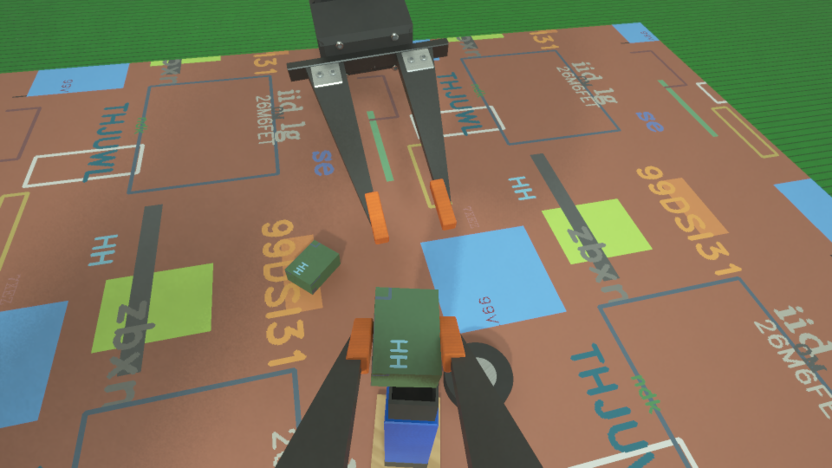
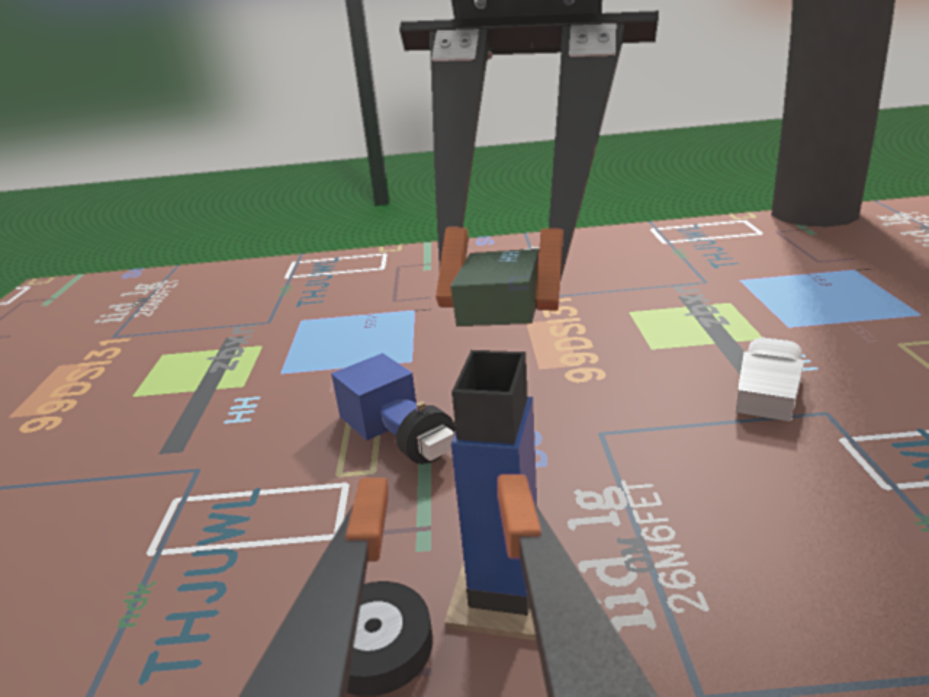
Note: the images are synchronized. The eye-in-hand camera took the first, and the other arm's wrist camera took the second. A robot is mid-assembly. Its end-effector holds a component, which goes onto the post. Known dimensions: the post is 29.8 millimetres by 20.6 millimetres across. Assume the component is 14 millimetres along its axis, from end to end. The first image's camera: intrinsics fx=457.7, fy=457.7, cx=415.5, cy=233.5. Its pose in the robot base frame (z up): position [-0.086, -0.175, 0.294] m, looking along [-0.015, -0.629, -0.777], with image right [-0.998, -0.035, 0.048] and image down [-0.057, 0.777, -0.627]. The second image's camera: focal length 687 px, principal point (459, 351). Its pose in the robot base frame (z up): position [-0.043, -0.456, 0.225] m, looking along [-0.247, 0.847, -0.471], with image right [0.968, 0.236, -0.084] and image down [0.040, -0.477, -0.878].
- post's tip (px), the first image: (414, 369)
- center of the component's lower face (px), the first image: (403, 343)
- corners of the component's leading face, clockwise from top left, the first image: (374, 303), (433, 306), (436, 387), (370, 386)
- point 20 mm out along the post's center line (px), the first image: (417, 349)
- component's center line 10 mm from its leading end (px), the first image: (406, 333)
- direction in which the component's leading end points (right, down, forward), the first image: [-0.10, 0.58, 0.81]
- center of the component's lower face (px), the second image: (501, 305)
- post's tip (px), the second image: (490, 370)
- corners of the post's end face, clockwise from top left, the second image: (470, 349), (526, 351), (512, 395), (451, 391)
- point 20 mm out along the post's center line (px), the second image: (486, 319)
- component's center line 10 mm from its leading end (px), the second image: (498, 277)
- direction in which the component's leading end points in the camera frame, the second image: [0.13, 0.90, 0.41]
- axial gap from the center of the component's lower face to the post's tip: 25 mm
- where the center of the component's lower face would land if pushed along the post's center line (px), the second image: (505, 371)
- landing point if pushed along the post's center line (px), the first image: (402, 369)
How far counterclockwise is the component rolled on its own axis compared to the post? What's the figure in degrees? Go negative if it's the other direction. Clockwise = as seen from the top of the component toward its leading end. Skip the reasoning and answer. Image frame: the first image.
3
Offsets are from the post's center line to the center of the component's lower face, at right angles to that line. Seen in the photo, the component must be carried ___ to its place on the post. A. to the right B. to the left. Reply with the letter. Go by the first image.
A
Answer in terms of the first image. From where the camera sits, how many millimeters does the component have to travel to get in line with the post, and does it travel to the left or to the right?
5 mm, to the right
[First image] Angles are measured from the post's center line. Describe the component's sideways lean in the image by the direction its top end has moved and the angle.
Right, 3°
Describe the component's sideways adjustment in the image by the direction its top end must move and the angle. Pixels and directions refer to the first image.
Left, 3°
